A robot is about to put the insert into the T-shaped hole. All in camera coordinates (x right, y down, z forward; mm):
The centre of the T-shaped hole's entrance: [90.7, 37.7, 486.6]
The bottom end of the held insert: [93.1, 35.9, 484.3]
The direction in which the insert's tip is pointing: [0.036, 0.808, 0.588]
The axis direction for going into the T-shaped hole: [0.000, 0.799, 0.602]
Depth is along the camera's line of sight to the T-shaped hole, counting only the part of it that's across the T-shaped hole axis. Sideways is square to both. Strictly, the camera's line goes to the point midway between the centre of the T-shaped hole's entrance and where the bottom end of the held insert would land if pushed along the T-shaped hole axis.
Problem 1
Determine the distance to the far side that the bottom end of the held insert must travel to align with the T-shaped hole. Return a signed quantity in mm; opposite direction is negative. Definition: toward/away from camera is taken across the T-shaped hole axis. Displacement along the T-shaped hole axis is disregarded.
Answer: 0.1
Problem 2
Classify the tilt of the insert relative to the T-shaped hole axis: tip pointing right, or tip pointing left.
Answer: right
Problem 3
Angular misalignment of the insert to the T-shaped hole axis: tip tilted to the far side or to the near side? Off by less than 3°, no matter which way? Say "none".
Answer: none
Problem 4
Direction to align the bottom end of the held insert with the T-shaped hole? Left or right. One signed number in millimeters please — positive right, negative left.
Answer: -2.5
